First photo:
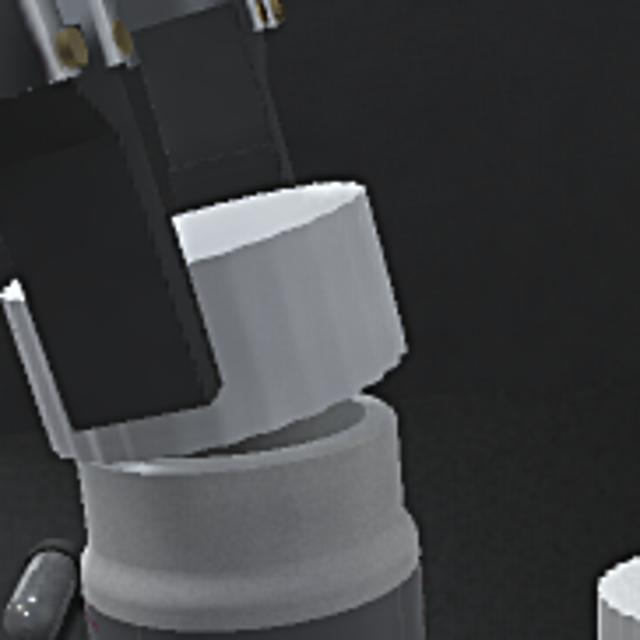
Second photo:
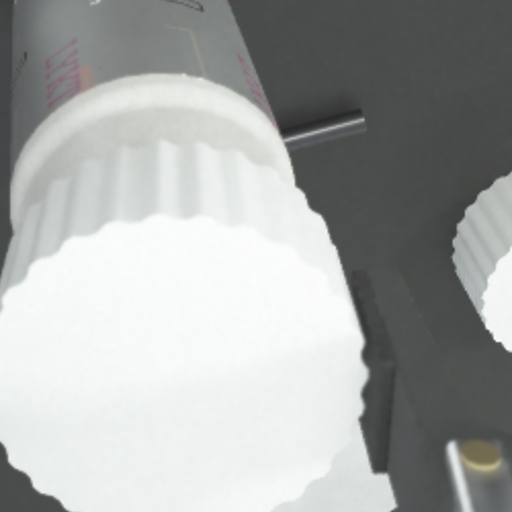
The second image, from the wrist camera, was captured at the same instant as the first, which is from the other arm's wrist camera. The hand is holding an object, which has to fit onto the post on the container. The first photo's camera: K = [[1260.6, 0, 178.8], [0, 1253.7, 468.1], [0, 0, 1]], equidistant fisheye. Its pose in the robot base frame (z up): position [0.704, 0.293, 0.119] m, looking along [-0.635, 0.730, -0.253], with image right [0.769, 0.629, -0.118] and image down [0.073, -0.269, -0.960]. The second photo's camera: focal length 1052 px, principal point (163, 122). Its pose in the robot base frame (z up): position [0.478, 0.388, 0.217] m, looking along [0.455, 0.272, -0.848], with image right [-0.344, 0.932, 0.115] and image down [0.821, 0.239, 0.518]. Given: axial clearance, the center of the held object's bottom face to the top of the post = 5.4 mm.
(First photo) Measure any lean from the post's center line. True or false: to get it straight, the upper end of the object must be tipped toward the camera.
False
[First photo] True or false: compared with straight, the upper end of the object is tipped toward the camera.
True
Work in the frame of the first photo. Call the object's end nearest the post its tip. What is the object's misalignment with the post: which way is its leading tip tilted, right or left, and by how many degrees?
Right, 9.9 degrees
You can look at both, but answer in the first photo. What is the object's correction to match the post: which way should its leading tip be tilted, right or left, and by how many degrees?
Left, 9.9 degrees
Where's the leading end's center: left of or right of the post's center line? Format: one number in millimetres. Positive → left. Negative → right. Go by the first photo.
1
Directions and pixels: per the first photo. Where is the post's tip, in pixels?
(234, 422)
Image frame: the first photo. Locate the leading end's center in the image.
(227, 389)
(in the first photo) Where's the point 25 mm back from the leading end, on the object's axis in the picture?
(181, 238)
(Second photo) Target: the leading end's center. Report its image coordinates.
(171, 294)
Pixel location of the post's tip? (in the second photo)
(167, 277)
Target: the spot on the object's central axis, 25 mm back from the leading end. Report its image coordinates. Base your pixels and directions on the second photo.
(173, 385)
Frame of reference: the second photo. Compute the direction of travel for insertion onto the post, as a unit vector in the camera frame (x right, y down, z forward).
[-0.11, -0.52, 0.85]
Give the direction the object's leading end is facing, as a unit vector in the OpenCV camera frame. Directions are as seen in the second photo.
[0.00, -0.39, 0.92]
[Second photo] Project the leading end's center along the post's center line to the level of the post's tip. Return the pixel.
(168, 274)
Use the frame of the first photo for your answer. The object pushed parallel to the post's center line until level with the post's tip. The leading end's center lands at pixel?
(231, 422)
